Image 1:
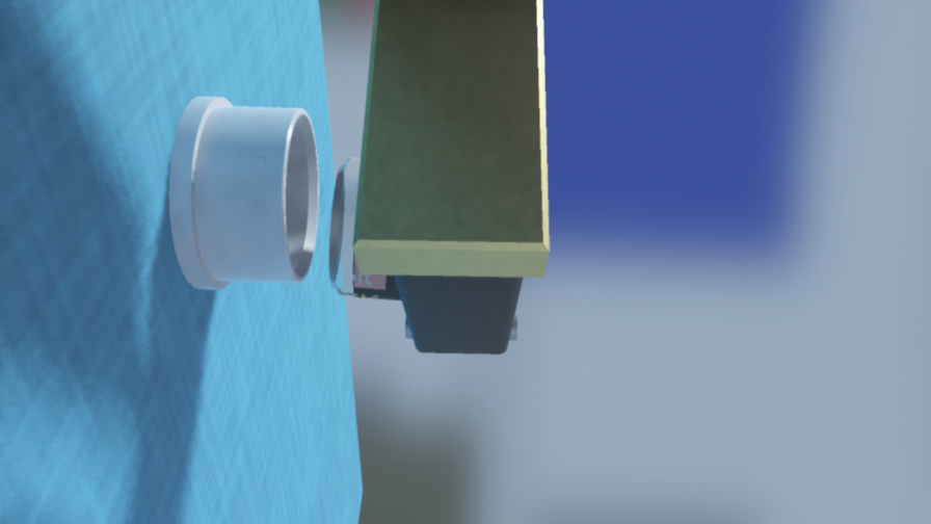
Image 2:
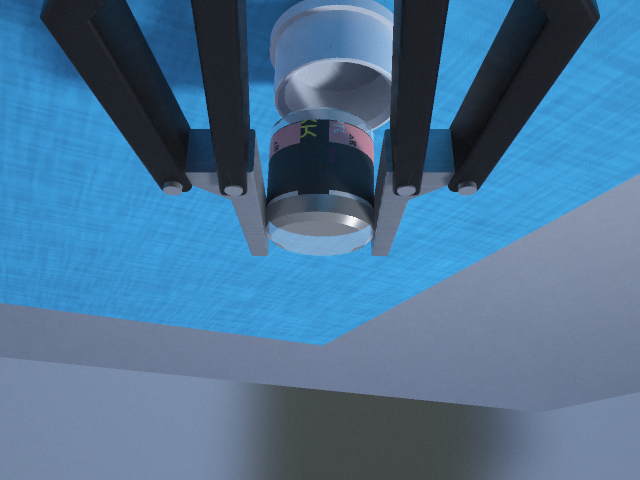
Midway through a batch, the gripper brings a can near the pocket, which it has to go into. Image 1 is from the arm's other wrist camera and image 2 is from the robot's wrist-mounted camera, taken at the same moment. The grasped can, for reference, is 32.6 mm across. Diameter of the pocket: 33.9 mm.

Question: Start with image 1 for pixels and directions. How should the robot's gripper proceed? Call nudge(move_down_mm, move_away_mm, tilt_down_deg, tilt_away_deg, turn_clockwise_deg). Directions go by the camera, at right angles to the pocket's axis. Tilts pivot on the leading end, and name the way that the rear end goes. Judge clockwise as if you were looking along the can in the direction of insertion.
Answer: nudge(-6.7, -2.2, -3, -3, 0)
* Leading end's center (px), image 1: (337, 226)
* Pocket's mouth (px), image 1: (303, 196)
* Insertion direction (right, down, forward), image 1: [-1.00, -0.03, -0.01]
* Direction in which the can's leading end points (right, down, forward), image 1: [-1.00, -0.08, -0.06]
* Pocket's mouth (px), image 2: (337, 102)
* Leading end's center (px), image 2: (322, 131)
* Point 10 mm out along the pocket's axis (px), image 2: (337, 128)
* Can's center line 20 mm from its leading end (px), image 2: (320, 188)
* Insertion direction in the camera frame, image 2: [0.01, -0.91, 0.42]
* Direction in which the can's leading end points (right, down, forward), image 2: [0.03, -0.93, 0.36]
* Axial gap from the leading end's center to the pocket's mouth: 7.7 mm
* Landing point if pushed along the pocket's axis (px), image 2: (322, 111)
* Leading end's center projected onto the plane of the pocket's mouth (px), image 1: (304, 225)
